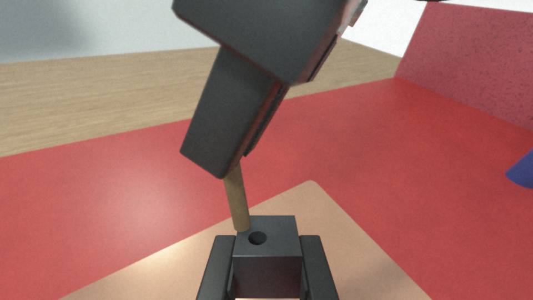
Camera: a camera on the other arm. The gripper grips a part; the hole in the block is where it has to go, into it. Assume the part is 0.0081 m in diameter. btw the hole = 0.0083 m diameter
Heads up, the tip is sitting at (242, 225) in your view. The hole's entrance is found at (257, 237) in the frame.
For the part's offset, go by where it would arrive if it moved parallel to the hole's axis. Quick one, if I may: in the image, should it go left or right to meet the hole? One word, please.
right

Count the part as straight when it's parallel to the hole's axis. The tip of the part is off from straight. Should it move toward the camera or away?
toward

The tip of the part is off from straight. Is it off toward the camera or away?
away

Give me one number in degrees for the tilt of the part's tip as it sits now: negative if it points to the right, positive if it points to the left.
-6.2°

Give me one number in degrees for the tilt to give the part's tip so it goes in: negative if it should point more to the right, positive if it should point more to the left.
+6.2°

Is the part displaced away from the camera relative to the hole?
Yes

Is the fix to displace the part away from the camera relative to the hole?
No
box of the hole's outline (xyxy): [248, 231, 266, 245]
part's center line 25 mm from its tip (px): (233, 180)
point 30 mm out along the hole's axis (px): (256, 176)
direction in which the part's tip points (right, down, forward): [0.10, 0.90, 0.43]
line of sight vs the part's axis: 46.1°
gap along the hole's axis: 1 mm
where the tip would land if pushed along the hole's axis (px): (242, 227)
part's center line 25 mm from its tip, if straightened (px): (240, 177)
